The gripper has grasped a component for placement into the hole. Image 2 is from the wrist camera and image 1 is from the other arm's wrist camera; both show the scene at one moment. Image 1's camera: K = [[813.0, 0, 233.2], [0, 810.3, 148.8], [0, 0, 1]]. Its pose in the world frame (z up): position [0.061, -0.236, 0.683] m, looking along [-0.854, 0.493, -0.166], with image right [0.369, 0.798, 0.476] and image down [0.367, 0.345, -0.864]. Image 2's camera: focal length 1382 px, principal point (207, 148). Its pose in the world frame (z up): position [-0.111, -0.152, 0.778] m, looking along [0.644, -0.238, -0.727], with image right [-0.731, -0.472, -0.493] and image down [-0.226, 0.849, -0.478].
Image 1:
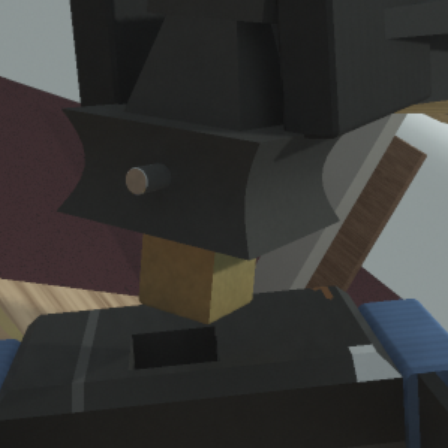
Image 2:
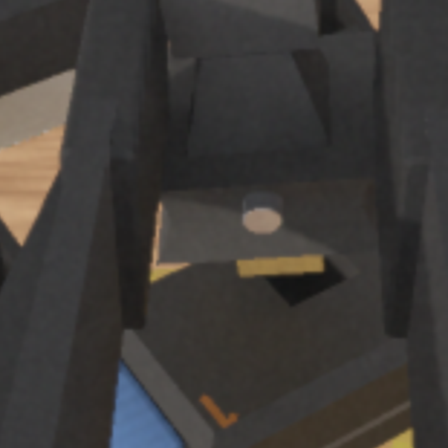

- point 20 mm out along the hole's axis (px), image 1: (158, 182)
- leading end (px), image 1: (196, 303)
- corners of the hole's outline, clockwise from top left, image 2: (242, 254), (311, 222), (361, 272), (291, 307)
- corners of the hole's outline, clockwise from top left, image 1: (131, 334), (214, 326), (220, 360), (128, 370)
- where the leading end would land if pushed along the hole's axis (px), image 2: (280, 273)
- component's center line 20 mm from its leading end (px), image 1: (209, 136)
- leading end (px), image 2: (281, 243)
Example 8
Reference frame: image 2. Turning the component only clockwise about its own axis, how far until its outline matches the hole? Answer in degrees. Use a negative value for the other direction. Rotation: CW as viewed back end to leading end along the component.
-35
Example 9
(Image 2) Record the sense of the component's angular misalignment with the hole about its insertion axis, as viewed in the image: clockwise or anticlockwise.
clockwise
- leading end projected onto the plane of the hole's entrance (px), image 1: (199, 344)
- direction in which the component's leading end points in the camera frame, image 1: [-0.08, 0.98, 0.16]
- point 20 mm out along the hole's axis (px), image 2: (307, 138)
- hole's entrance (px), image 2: (301, 263)
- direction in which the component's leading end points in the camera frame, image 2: [0.15, 0.69, 0.71]
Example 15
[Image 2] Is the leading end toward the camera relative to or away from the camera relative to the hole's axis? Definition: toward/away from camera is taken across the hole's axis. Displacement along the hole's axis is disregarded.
toward
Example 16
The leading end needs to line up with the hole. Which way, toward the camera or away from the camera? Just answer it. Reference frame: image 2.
away
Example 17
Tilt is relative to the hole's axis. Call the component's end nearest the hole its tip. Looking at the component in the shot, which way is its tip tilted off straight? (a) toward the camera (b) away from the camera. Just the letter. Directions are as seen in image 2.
b
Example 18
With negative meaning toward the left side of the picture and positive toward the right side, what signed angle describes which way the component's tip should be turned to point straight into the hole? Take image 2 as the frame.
-7°
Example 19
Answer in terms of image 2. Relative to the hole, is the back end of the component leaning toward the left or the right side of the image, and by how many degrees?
Toward the left side, 7 degrees
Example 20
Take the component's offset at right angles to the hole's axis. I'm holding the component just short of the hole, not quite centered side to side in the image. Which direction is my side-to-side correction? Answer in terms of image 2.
Rightward.
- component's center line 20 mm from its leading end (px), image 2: (261, 123)
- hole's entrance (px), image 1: (173, 347)
